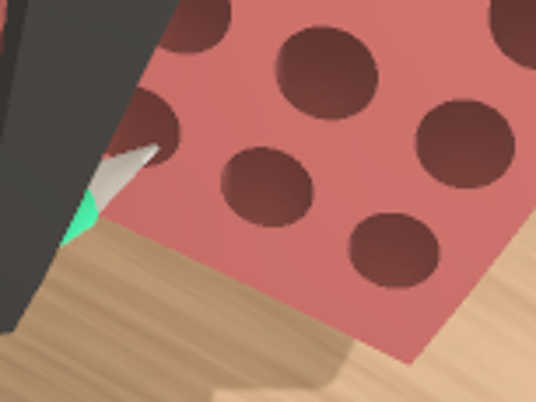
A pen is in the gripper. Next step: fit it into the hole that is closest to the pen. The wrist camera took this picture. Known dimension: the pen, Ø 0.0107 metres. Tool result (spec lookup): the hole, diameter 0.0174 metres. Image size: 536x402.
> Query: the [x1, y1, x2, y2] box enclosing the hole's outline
[88, 85, 180, 166]
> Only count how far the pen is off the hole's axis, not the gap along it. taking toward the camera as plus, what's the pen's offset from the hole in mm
+3.3 mm
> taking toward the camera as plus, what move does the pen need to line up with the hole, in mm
-3.3 mm
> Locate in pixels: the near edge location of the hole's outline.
(151, 91)
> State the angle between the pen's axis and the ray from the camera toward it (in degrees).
54°
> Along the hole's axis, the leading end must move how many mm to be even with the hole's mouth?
6.8 mm
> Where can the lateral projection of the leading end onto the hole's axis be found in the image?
(123, 146)
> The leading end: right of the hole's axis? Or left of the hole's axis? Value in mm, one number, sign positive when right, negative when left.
+5.1
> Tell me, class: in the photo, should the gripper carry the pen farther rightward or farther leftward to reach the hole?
It should carry it farther leftward.
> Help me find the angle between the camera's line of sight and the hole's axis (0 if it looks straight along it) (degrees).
36°
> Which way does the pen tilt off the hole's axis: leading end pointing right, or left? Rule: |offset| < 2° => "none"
Right
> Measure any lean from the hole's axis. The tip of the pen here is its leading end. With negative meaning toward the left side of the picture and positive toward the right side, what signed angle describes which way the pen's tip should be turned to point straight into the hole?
-25°
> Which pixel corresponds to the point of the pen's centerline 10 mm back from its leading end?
(116, 172)
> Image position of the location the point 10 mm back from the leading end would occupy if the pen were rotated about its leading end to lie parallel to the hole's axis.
(141, 178)
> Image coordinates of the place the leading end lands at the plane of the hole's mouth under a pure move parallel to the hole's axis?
(165, 126)
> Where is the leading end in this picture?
(156, 146)
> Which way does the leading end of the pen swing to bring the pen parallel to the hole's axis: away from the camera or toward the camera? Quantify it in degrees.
Away, 14°
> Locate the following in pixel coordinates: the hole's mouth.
(134, 127)
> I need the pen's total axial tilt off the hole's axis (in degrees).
28°
